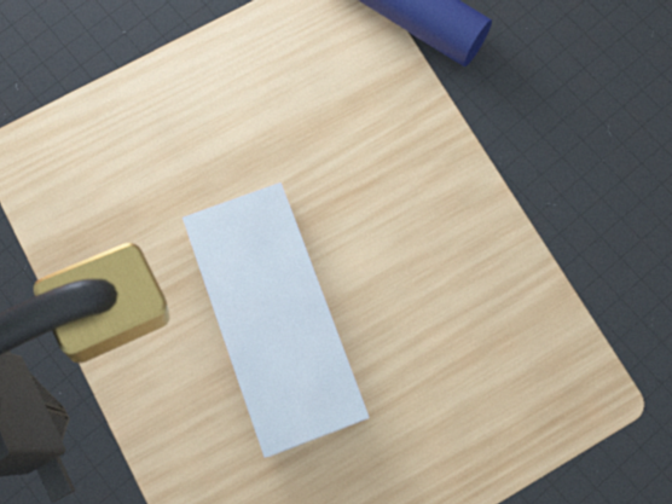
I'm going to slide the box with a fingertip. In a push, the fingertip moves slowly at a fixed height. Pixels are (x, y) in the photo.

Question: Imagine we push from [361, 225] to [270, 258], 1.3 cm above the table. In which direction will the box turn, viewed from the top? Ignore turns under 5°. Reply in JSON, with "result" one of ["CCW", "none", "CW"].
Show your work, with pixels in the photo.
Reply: In the photo, it goes mostly left.
The center of mass is at [275, 317].
The push's line passes above the center of mass.
Pushing left, above the center of mass, turns it counterclockwise.
Answer: {"result": "CCW"}
